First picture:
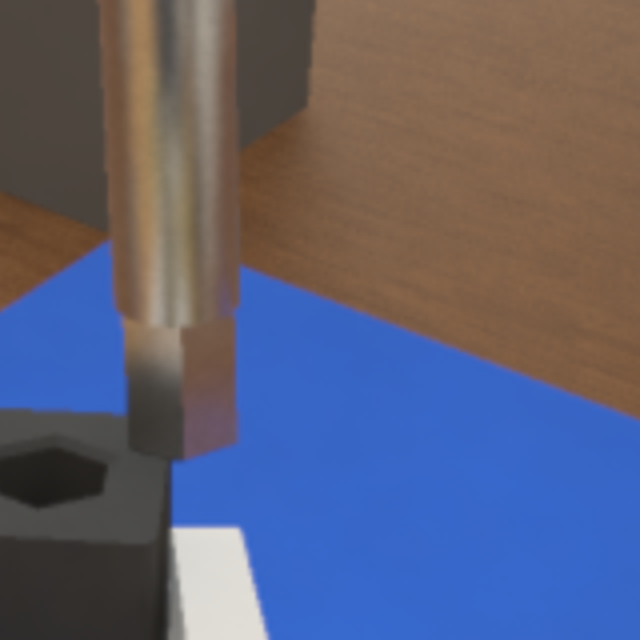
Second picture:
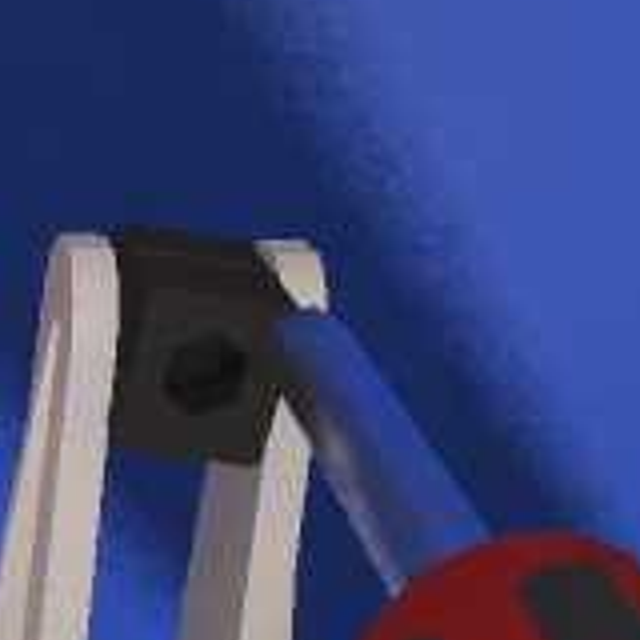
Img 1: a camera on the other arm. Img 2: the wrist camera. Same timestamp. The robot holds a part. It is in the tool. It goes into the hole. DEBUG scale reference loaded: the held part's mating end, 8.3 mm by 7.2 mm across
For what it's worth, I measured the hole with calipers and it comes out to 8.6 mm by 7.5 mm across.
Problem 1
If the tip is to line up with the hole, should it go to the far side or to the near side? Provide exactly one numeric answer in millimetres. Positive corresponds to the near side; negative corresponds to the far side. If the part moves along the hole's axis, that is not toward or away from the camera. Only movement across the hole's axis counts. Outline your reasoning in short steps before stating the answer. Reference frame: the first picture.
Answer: The first picture: tip at (181, 437), hole at (48, 470)
The second picture: tip at (304, 344), hole at (207, 379)
Let g be the gap along the axis, d the offset away from the first picture's camera, and s the offset to the right in the first picture
s ≈ 8.8 mm
In the first picture it looks 2.1 mm out along the axis: 0.87 g + 0.49 d - 0.02 s = 2.1
In the second picture it looks 2.1 mm out along the axis: 0.4 g - 0.73 d + 0.56 s = 2.1
Solving: g = 0.3 mm, d = 4.1 mm
So: 4.1
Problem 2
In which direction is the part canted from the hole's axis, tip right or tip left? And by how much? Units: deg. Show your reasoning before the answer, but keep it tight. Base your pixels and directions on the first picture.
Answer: Tip at (181, 437)
20 mm back along its center line: (172, 155)
If it were straight, that would be at (186, 155)
The difference has a component of 14.4 px left
At about 15.89 px/mm, that's 14.4 / 15.89 = 0.9 mm
Its back end leans asin(0.9 / 20) = 3° that way, so its tip points right
So: right, 3 degrees
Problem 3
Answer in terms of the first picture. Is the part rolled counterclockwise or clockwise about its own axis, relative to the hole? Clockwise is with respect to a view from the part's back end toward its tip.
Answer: counterclockwise
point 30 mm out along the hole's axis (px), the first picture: (42, 22)
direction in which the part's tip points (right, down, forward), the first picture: [0.05, 0.93, 0.35]
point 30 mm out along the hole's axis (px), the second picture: (279, 501)
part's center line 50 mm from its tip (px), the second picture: (437, 561)
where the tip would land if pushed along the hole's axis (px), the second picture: (303, 343)
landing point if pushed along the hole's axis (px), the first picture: (181, 440)
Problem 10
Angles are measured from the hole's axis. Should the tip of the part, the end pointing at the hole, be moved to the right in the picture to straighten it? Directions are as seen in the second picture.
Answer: No
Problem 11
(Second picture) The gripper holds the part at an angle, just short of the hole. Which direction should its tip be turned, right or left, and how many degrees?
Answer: Left, 3 degrees
